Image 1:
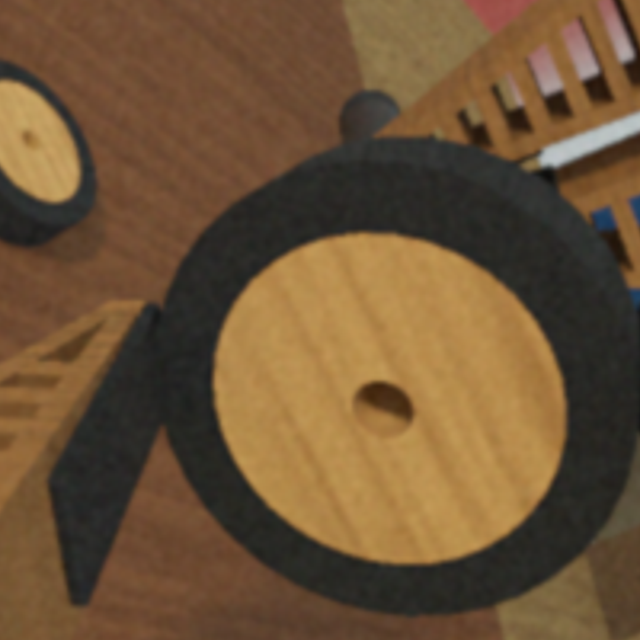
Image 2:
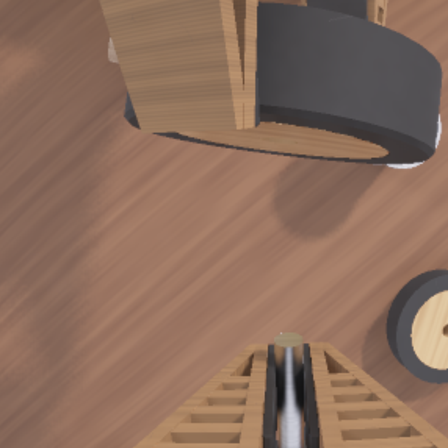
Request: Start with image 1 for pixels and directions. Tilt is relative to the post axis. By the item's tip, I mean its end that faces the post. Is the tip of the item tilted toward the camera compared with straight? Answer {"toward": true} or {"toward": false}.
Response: {"toward": false}
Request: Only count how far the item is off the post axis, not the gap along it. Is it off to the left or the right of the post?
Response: right
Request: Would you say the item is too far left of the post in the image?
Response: No
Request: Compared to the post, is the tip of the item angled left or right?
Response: Right.
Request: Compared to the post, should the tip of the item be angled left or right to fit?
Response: Left.
